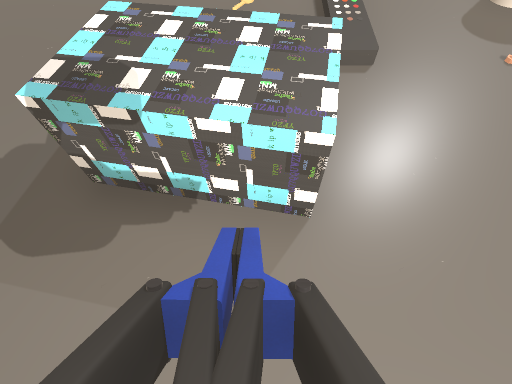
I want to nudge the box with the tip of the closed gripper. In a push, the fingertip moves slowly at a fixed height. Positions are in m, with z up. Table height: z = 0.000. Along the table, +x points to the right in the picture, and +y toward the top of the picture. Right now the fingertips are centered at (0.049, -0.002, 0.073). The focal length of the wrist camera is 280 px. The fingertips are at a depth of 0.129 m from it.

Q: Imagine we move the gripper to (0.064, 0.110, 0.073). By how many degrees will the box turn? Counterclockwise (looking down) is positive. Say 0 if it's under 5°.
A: 22

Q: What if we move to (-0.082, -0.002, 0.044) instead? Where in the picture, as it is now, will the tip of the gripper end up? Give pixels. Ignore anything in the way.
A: (9, 270)

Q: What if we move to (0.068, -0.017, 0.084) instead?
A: (286, 276)

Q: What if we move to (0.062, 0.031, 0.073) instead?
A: (267, 188)

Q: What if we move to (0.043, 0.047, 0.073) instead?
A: (231, 165)
